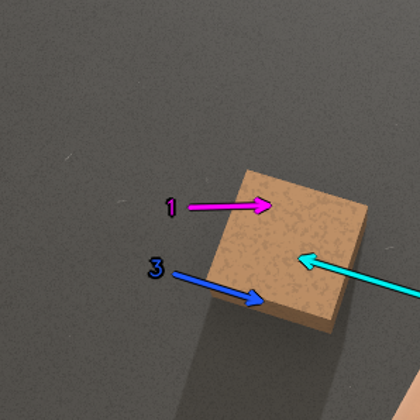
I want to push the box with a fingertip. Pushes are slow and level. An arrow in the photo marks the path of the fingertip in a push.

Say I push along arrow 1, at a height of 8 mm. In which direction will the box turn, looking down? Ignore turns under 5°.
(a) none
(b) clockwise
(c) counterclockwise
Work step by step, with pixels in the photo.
The push goes from (190, 207) to (268, 205).
In the photo, it goes mostly right.
The center of mass is at (289, 251). Projected to the push's height, it's at (289, 256).
The push's line passes above the center of mass.
Pushing right, above the center of mass, turns it clockwise.
Answer: b
